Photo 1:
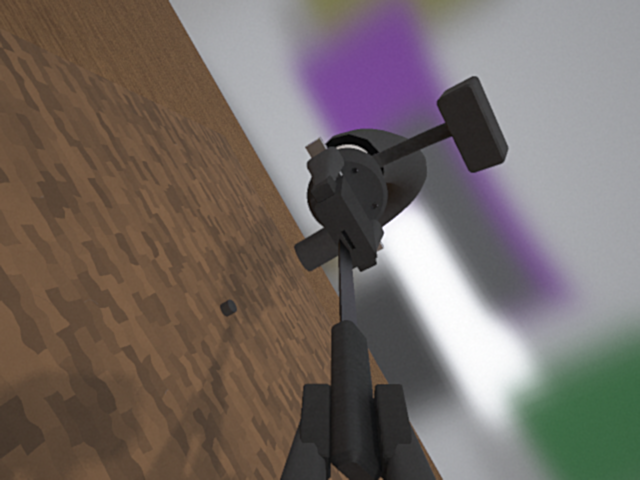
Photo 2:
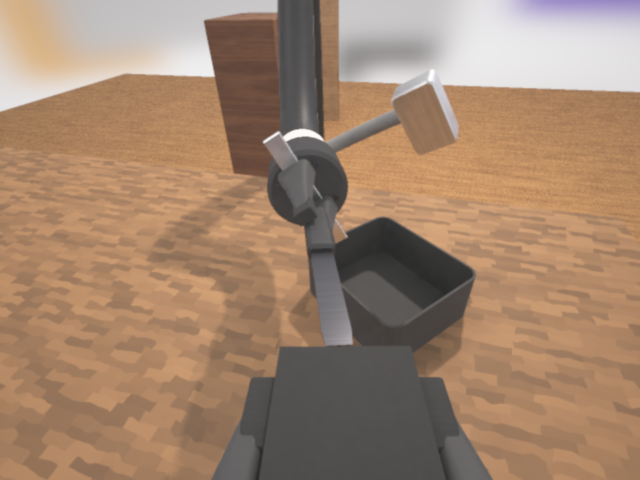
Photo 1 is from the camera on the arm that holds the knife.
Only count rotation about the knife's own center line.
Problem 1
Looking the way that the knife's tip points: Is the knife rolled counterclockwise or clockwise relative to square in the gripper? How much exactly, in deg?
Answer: Counterclockwise, 32°
